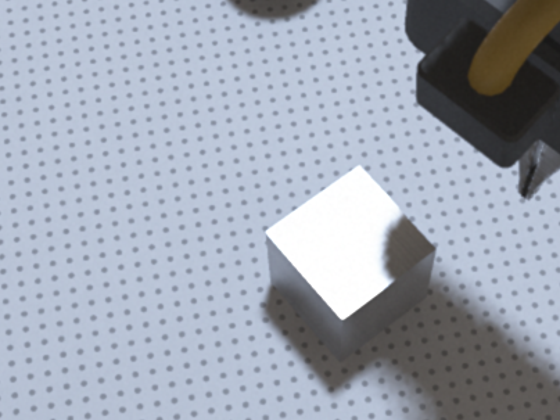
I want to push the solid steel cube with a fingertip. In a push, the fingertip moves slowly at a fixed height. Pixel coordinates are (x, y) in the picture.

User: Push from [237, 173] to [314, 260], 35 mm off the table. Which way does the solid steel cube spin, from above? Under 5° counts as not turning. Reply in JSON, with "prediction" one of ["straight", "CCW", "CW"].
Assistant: {"prediction": "CCW"}
